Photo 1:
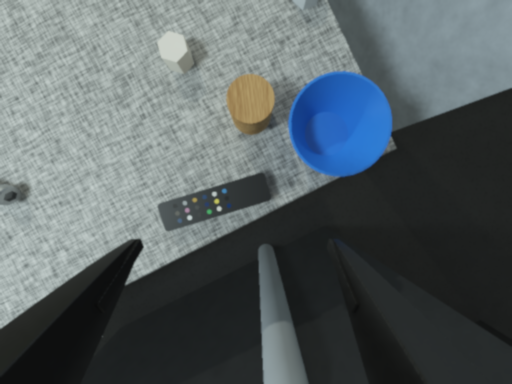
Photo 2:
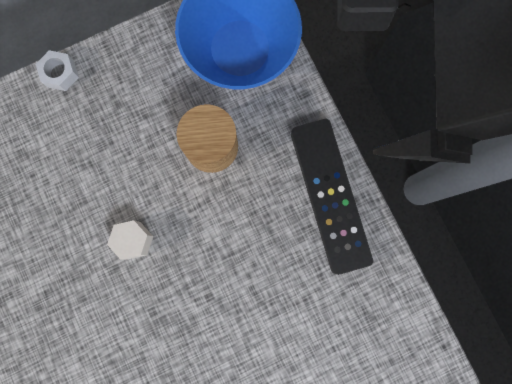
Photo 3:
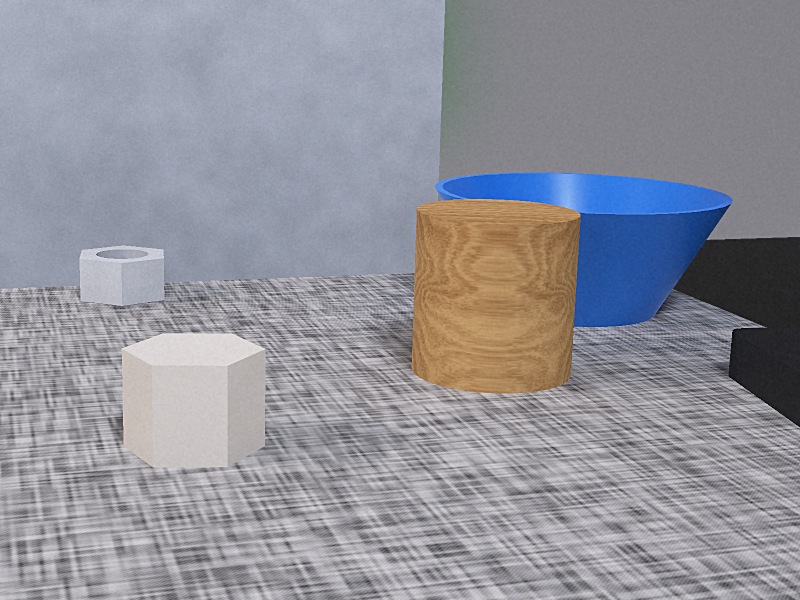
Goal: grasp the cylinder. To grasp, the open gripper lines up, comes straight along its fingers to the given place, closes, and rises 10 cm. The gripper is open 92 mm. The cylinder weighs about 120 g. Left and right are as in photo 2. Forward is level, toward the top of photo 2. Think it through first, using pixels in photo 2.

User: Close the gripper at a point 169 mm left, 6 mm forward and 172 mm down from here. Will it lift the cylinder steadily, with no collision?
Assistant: Open fingertips: [175, 178] and [178, 93]
Their height above the table: 57 mm
Way in: clear.
The fingers overlap it by 9 mm from their tips.
They meet a corner or a slope.
That's too steep for friction to hold.
Answer: No.
